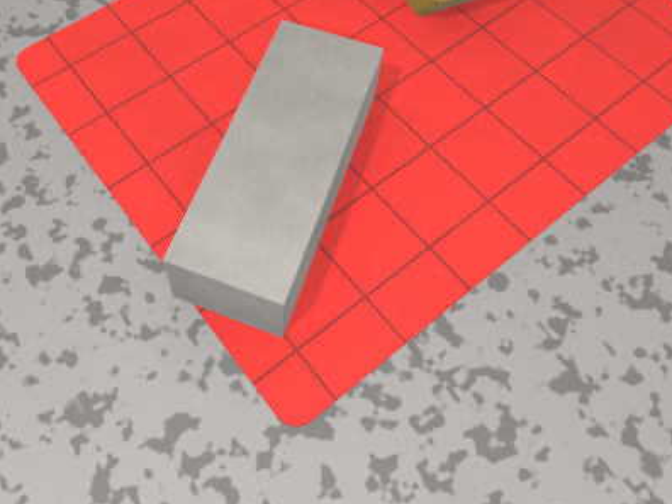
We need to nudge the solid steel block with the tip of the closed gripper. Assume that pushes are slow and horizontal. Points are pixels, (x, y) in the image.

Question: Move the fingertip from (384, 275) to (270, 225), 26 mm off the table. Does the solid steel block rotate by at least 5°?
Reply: Yes.
